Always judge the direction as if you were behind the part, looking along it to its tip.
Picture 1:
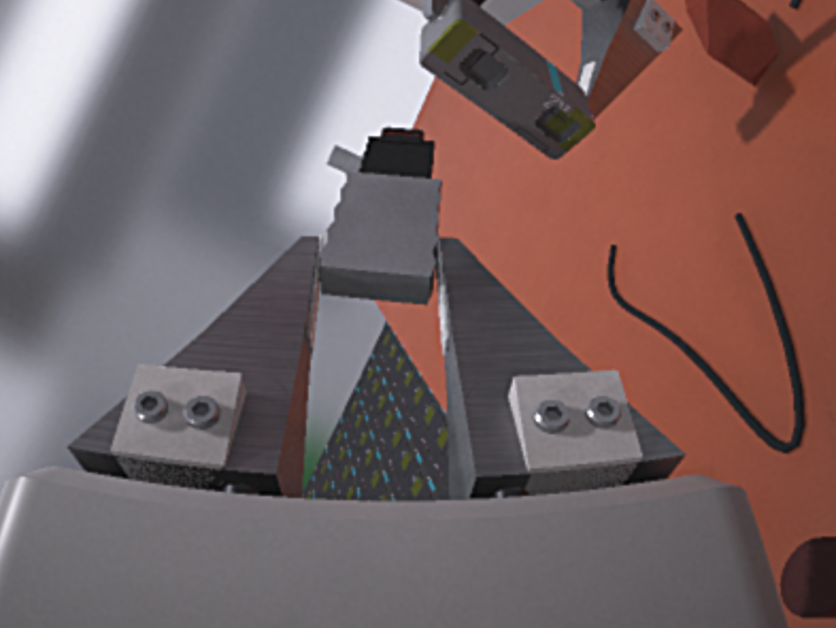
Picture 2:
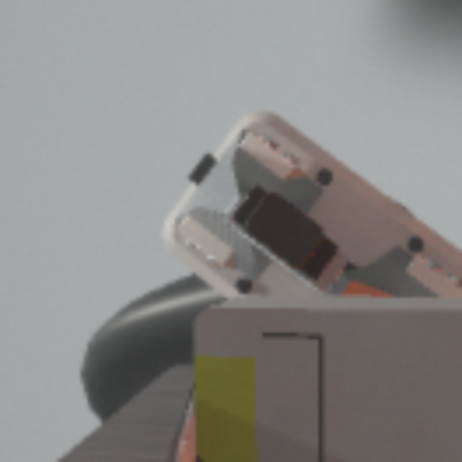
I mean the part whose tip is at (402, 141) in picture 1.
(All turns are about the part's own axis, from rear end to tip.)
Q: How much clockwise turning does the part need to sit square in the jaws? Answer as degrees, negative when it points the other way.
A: -1
